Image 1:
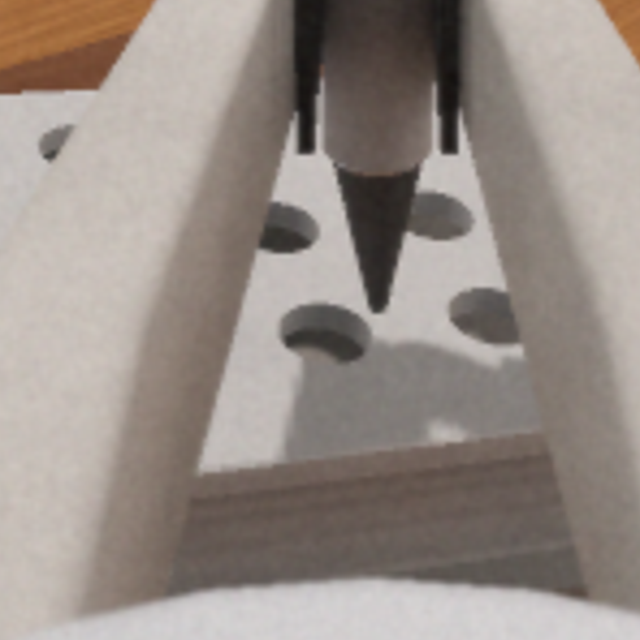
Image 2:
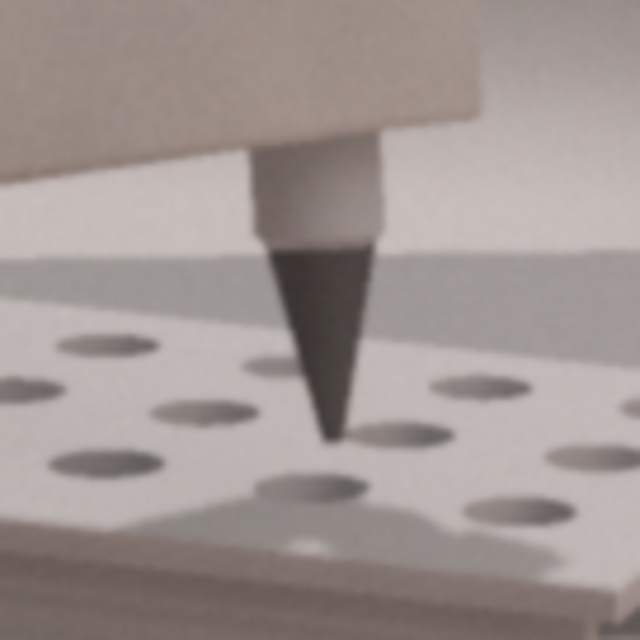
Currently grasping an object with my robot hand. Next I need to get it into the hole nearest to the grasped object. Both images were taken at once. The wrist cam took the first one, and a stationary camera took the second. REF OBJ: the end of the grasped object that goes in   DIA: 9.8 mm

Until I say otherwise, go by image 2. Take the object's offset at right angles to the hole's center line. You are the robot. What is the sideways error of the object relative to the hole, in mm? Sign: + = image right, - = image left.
+1.8 mm
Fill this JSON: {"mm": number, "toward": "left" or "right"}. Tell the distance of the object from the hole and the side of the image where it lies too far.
{"mm": 1.8, "toward": "right"}
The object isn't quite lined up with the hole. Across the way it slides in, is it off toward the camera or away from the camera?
toward
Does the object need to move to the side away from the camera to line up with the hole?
Yes
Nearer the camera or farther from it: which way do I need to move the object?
Farther from it.
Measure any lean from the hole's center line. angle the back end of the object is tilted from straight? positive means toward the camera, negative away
-7.8°
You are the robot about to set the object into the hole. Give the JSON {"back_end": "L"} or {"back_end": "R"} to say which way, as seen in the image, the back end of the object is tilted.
{"back_end": "L"}
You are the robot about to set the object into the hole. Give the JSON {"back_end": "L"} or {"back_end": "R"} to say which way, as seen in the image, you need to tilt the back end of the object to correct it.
{"back_end": "R"}
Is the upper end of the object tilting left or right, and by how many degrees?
Left, 3.2 degrees
